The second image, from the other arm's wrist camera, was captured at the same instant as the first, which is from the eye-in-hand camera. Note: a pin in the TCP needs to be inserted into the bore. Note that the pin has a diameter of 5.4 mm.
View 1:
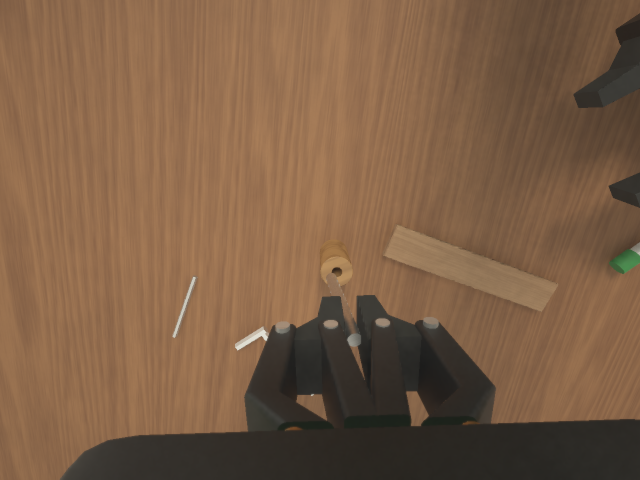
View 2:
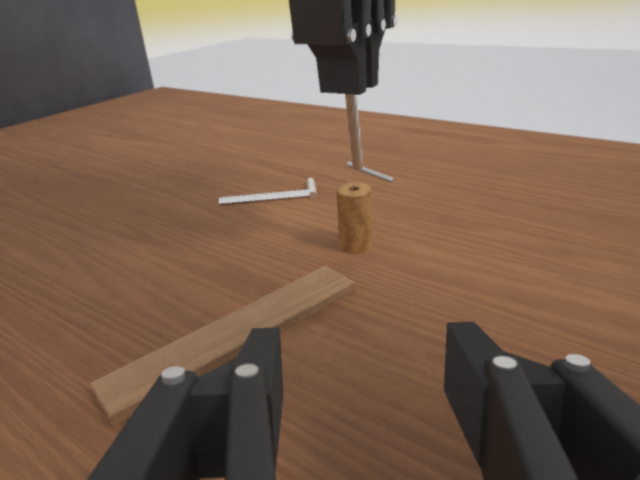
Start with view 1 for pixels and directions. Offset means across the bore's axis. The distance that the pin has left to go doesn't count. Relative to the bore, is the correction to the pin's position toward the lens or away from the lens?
Away from the lens
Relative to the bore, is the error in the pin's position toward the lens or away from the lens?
Toward the lens
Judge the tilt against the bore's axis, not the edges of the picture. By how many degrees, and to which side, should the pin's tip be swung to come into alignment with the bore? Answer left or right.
6 degrees, right
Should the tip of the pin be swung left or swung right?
It should be swung right.
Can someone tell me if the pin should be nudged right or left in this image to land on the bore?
It should be nudged right.
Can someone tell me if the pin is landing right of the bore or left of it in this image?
It's landing left of it.
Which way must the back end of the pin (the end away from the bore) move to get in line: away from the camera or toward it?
Toward it
